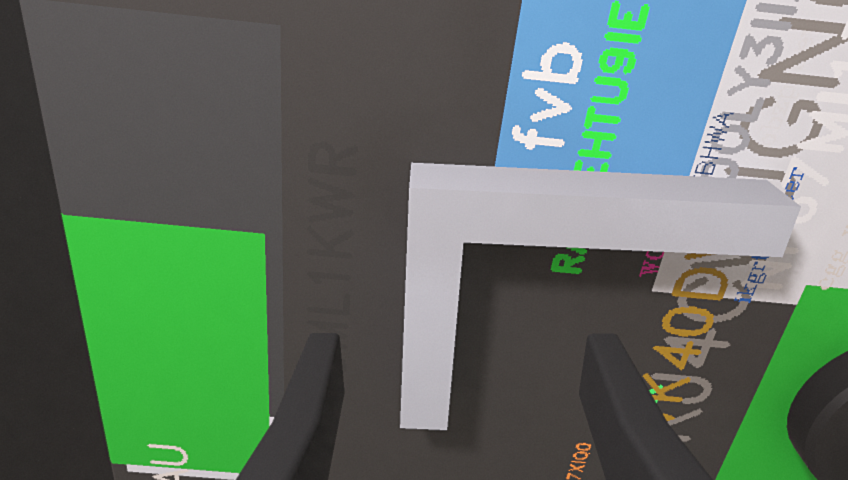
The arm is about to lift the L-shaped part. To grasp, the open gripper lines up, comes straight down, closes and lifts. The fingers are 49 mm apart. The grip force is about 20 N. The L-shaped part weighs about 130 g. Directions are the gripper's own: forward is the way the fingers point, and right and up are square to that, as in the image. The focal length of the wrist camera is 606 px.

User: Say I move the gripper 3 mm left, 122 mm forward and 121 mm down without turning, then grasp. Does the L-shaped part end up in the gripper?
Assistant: Yes
